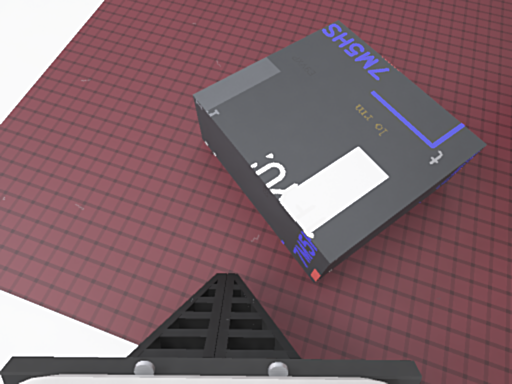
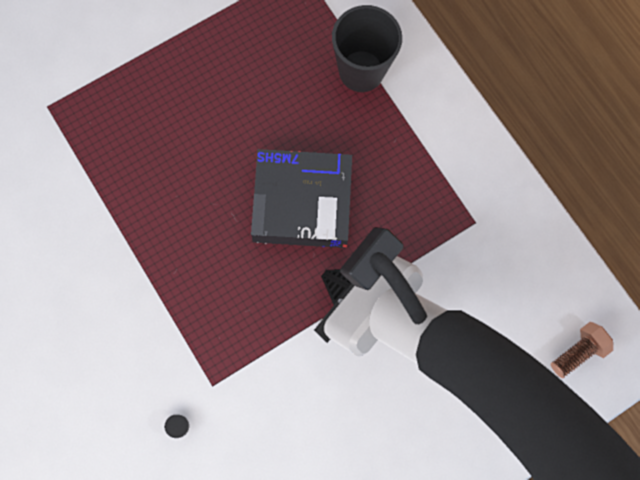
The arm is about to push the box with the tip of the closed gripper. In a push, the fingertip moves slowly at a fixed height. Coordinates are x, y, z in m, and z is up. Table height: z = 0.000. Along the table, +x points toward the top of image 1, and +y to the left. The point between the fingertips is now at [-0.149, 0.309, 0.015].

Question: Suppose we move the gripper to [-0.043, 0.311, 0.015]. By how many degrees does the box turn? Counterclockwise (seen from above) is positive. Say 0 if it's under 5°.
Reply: -24
